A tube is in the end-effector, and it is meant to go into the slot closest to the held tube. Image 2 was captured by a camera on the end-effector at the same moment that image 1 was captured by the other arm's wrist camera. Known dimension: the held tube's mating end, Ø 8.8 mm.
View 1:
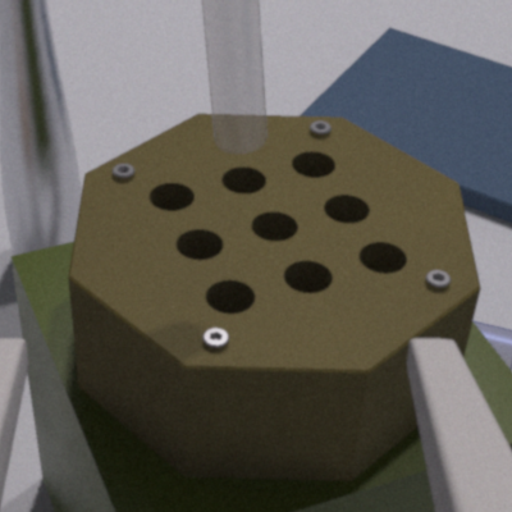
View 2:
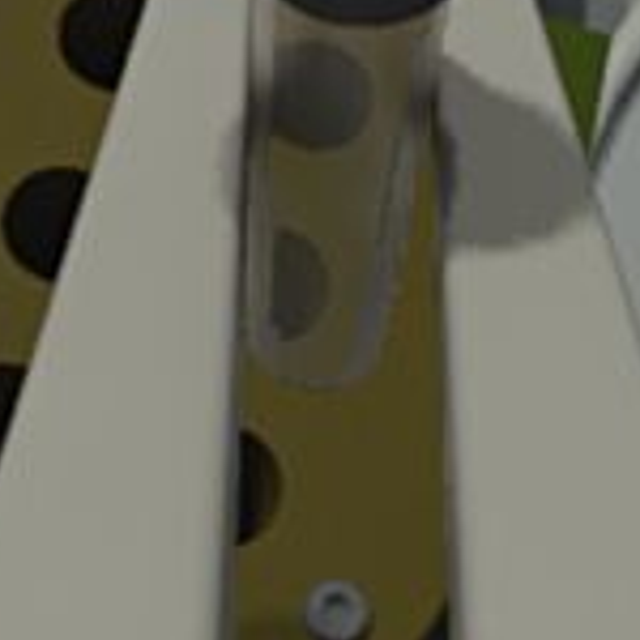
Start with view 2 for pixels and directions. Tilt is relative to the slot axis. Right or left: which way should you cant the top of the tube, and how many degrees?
Right, 9.6 degrees
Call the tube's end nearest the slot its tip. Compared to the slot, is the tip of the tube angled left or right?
Right.
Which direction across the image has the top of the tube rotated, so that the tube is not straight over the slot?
Left
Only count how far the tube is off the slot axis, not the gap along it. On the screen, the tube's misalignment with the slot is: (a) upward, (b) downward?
(a) upward
